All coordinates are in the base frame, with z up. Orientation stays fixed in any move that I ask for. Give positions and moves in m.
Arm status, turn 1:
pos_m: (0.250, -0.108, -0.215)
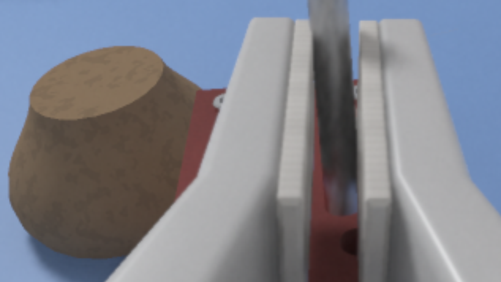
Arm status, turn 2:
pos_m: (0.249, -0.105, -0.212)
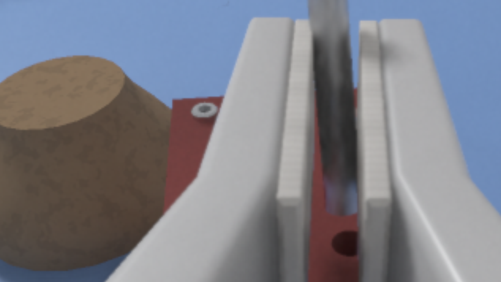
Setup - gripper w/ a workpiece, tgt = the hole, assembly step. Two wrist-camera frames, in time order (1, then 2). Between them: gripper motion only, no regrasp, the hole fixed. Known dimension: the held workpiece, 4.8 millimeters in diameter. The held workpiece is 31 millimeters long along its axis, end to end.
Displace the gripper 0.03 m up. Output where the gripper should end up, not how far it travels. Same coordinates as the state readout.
(0.249, -0.105, -0.182)
